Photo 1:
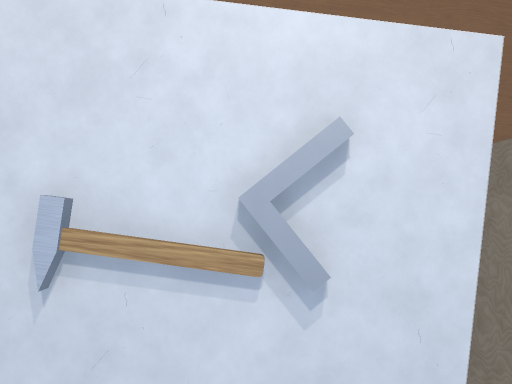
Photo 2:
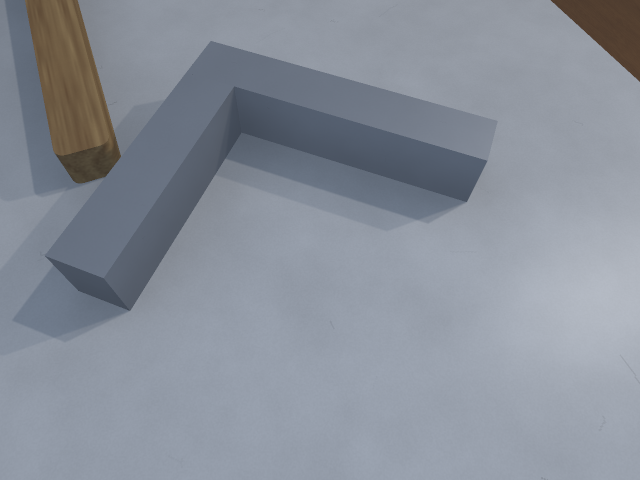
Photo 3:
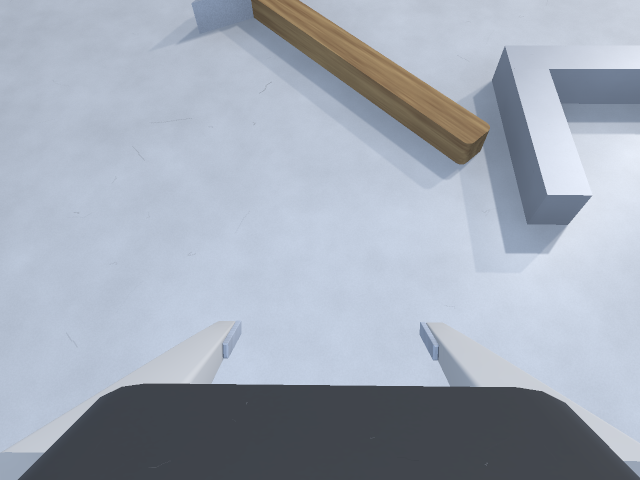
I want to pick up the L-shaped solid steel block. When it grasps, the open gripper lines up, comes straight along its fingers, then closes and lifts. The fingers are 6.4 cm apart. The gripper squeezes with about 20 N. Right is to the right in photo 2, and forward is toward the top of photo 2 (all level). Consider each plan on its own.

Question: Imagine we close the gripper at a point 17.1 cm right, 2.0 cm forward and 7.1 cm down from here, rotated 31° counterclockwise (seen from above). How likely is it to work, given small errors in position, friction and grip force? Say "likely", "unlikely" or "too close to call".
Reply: unlikely

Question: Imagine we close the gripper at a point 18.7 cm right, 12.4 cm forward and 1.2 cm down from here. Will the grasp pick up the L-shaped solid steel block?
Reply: No.

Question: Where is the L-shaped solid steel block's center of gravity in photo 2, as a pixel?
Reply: (265, 145)

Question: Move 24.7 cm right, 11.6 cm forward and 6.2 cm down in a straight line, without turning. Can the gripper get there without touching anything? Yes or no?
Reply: No
